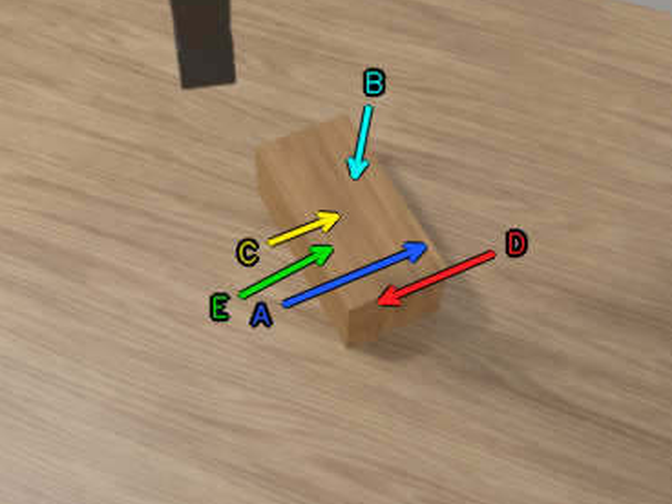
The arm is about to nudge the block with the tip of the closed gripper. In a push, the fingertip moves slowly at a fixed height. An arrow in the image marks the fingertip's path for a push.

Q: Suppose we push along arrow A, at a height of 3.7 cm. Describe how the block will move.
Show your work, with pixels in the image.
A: The push goes from (285, 304) to (422, 247).
In the image, it goes mostly right.
The center of mass is at (346, 227). Projected to the push's height, it's at (347, 211).
The push's line passes below the center of mass.
Pushing right, below the center of mass, turns it counterclockwise.
Answer: It slides, and turns counterclockwise by about 45° (seen from above).
